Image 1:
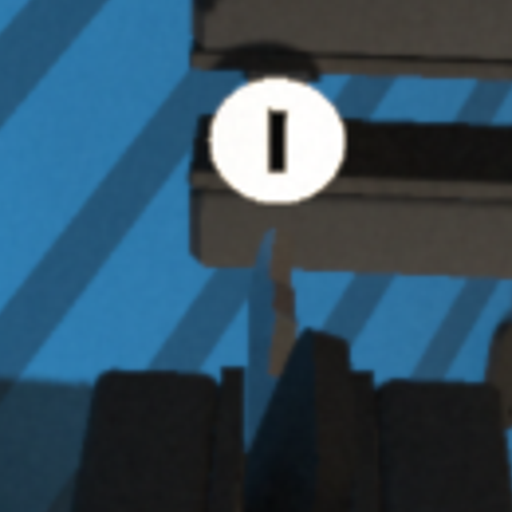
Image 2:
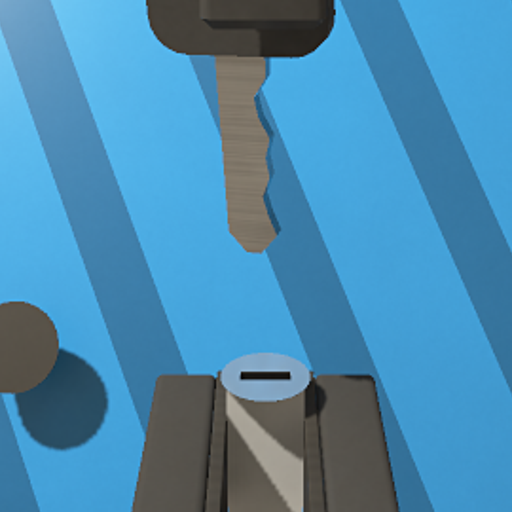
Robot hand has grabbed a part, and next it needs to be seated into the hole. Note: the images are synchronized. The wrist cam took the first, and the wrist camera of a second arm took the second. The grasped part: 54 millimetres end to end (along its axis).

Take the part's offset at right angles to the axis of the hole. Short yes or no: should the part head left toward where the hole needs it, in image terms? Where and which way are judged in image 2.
No

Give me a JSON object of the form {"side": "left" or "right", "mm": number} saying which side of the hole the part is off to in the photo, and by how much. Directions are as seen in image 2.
{"side": "left", "mm": 1.3}

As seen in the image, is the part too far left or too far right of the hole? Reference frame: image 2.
Too far left

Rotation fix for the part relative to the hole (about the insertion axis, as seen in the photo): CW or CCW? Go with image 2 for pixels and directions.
CCW

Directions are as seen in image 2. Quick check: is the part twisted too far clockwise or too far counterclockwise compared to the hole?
clockwise

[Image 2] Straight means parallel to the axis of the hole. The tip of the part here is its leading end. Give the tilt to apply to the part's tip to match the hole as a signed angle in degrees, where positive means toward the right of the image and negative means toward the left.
-4°

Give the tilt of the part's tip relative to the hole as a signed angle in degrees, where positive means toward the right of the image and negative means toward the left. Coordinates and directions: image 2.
+4°

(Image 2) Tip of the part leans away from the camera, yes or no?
Yes

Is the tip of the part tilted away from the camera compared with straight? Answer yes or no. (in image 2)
yes

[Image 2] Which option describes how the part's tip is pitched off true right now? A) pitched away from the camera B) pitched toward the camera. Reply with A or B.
A
